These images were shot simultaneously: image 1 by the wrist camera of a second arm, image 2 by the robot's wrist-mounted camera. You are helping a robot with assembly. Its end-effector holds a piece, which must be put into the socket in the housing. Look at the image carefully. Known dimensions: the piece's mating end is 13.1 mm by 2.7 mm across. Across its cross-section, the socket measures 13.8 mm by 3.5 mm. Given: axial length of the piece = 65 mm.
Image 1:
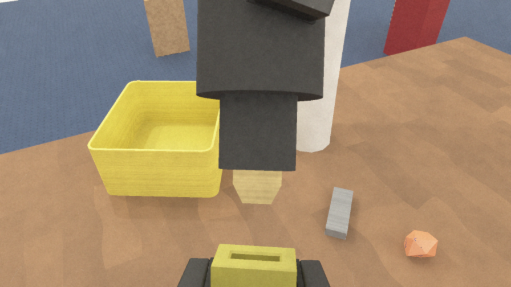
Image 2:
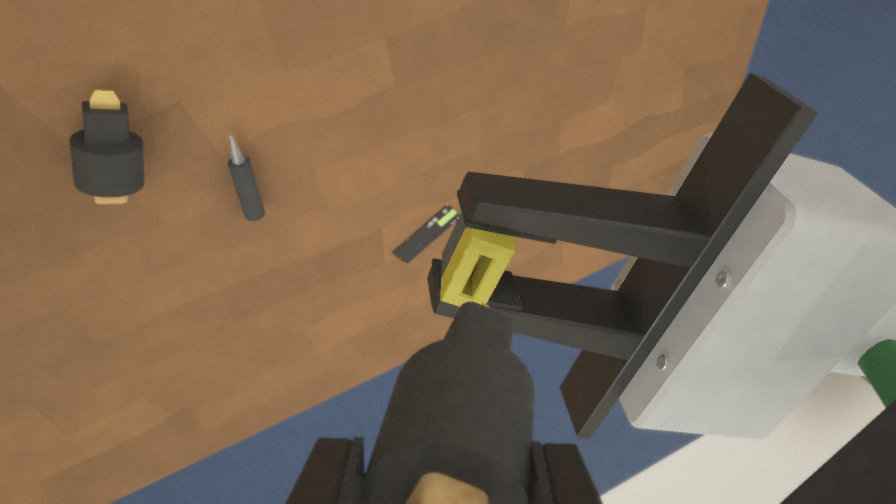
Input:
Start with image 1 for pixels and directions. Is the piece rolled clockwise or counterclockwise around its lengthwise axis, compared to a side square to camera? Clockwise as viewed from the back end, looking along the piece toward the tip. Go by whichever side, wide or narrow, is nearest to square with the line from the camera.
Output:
Clockwise

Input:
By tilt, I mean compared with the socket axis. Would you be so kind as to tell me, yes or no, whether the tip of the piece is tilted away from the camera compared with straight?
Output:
No
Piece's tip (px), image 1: (256, 203)
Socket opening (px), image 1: (255, 255)
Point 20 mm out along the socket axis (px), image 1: (257, 187)
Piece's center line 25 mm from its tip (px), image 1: (259, 111)
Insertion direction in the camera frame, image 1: [-0.03, 0.98, 0.18]
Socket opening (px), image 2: (476, 277)
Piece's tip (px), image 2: (478, 314)
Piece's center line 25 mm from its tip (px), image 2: (465, 385)
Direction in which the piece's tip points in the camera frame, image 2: [0.16, -0.51, 0.84]
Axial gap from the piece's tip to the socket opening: 16 mm
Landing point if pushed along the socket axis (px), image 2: (476, 277)
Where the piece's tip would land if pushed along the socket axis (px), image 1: (255, 255)

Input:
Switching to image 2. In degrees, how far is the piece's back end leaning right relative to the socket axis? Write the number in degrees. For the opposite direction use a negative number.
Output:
-8

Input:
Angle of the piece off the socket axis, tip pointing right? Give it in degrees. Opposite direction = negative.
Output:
+8
